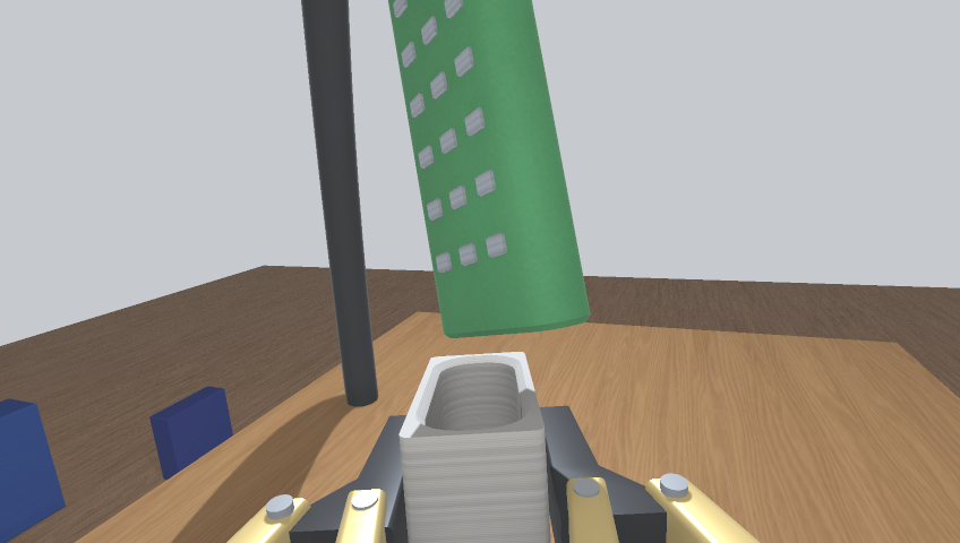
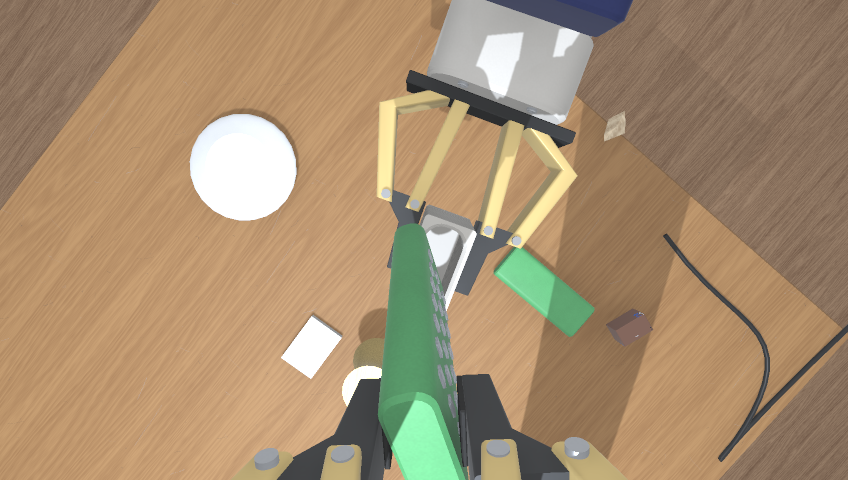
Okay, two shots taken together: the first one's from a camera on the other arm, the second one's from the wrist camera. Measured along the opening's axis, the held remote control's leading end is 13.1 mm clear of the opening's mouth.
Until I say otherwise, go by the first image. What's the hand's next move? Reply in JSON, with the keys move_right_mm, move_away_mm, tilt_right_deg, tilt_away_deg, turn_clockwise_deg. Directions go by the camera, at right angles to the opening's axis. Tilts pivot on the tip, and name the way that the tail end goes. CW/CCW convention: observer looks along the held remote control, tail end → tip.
{"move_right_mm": -8.4, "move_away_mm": 5.6, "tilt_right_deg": 6, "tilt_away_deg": -9, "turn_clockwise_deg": 36}
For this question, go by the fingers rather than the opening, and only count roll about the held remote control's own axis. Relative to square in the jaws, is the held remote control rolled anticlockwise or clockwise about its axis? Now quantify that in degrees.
anticlockwise, 13 degrees
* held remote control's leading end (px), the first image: (510, 330)
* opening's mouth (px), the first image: (475, 384)
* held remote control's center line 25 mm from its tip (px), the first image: (489, 214)
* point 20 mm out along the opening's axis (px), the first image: (469, 296)
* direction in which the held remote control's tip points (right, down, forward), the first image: [0.17, 0.98, -0.06]
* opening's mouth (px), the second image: (432, 272)
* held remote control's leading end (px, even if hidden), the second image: (419, 263)
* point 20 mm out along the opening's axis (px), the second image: (432, 285)
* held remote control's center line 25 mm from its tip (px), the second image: (420, 291)
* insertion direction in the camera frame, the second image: [0.02, -0.21, 0.98]
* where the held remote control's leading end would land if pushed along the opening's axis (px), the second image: (420, 256)
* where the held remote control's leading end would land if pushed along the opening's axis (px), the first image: (513, 391)
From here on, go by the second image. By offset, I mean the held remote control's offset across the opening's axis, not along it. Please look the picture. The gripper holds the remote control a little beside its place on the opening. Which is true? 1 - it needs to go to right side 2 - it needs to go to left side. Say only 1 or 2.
1
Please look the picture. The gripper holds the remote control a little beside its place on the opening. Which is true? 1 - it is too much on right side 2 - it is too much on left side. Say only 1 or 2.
2
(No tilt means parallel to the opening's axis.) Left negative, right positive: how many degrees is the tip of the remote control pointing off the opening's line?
-3°
